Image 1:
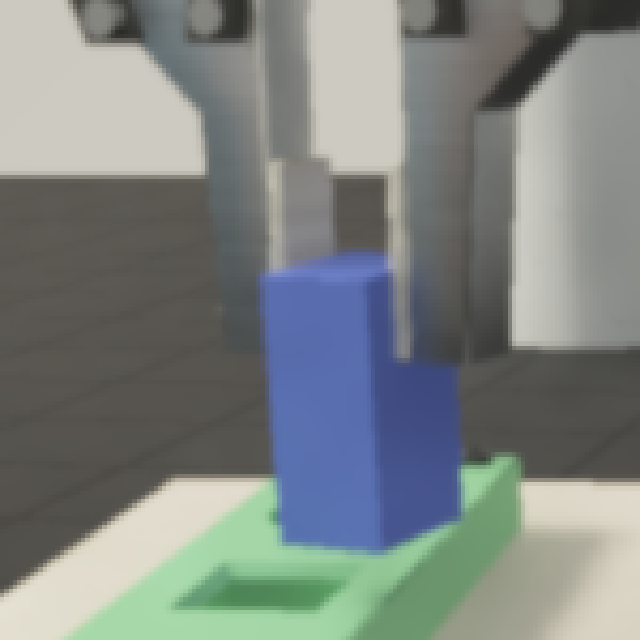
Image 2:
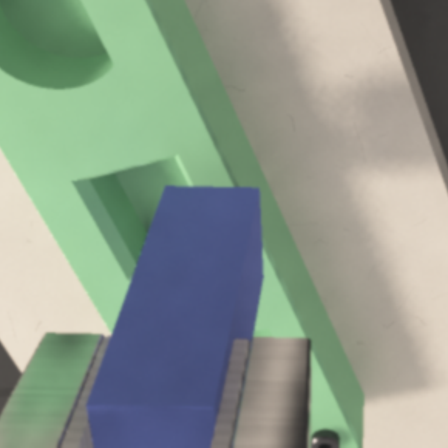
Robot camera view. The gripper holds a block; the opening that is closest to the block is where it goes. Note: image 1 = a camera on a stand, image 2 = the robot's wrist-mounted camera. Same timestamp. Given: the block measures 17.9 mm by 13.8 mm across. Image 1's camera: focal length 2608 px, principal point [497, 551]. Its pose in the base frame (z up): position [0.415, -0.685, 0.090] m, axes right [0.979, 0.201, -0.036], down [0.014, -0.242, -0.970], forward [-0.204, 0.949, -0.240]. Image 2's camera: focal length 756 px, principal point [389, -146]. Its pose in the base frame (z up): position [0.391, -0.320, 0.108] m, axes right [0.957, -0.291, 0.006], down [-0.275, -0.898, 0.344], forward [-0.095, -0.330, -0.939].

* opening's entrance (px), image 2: [151, 219]
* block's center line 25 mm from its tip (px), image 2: [171, 404]
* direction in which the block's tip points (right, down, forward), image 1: [0.05, 0.97, 0.25]
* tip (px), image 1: [373, 531]
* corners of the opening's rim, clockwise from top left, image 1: [184, 605], [233, 564], [350, 566], [308, 607]
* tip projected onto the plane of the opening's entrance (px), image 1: [375, 586]
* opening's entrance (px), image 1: [269, 585]
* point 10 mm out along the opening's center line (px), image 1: [264, 502]
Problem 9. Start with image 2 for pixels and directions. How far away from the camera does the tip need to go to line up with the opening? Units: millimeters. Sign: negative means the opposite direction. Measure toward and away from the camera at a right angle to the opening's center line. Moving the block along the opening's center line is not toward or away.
7.9
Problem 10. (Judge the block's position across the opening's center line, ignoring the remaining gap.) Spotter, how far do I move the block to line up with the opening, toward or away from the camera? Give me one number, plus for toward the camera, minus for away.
-7.9 mm
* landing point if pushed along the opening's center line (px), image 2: [224, 198]
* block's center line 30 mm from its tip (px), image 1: [356, 274]
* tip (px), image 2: [216, 232]
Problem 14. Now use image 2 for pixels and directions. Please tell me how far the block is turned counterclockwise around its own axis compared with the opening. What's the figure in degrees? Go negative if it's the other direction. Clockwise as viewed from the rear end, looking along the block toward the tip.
-18
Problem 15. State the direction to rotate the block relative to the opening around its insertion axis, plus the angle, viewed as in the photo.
counterclockwise, 18°
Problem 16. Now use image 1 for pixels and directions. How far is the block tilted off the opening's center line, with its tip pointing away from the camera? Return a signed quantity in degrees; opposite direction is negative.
1
